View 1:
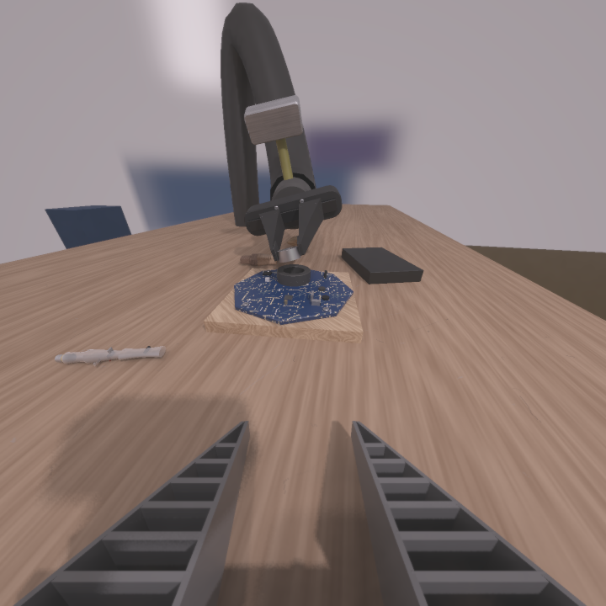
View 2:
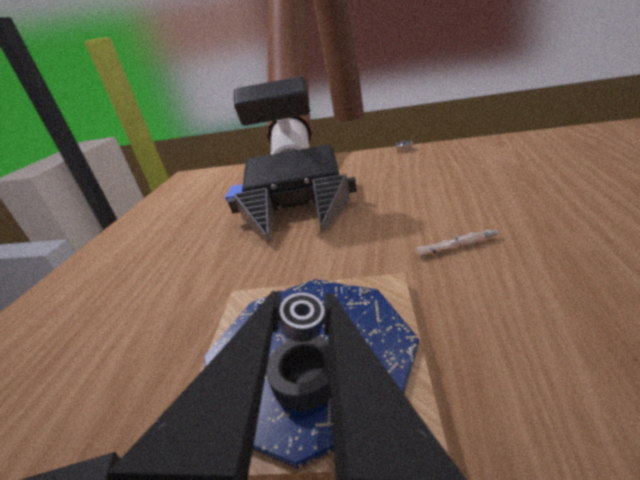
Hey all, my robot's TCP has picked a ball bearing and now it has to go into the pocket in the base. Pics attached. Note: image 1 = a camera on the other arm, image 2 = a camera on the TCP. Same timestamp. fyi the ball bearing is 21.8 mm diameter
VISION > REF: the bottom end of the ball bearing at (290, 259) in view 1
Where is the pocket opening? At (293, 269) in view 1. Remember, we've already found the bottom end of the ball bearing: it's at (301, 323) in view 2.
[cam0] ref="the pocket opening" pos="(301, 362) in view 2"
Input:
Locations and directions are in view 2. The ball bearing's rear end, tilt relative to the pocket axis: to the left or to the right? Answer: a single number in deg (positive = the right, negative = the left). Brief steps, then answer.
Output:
Bottom at (301, 323)
10 mm back along its center line: (302, 310)
If it were straight, that would be at (297, 308)
The difference has a component of 4.1 px to the right
At about 2.08 px/mm, that's 4.1 / 2.08 = 2.0 mm
Its rear end leans asin(2.0 / 10) = 12° that way, so its bottom points to the left
So: +12
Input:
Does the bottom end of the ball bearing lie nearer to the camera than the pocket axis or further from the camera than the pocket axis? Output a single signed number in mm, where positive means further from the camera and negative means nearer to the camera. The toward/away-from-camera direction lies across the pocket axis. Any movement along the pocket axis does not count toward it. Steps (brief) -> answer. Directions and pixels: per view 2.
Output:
View 2: bottom at (301, 323), pocket at (301, 362)
View 1: bottom at (290, 259), pocket at (293, 269)
Let g be the gap along the axis, d the offset away from view 2's camera, and s the offset to the right in view 2
s ≈ 5.0 mm
In view 2 it looks 17.6 mm out along the axis: 0.66 g + 0.75 d - 0.02 s = 17.6
In view 1 it looks 9.8 mm out along the axis: 0.94 g - 0.34 d - 0.06 s = 9.8
Solving: g = 14.6 mm, d = 10.7 mm
So: +10.7
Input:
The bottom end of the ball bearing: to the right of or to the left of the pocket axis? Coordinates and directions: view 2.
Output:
right
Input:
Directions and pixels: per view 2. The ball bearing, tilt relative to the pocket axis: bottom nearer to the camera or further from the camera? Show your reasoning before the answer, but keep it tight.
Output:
Bottom at (301, 323)
10 mm back along its center line: (302, 310)
If it were straight, that would be at (297, 308)
The difference has a component of 2.7 px nearer to the camera
At about 1.38 px/mm, that's 2.7 / 1.38 = 2.0 mm
Its rear end leans asin(2.0 / 10) = 12° that way, so its bottom points further from the camera
So: further
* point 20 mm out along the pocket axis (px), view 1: (293, 250)
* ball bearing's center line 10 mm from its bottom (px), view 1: (287, 249)
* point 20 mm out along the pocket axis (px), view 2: (293, 333)
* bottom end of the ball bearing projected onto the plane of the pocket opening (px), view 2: (306, 343)
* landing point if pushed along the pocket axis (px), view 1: (290, 273)
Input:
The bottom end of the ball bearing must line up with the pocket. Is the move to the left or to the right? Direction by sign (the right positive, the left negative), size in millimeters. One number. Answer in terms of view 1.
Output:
+3.3
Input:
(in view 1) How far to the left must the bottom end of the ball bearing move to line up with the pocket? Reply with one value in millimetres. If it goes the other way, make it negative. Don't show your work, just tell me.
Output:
-3.3
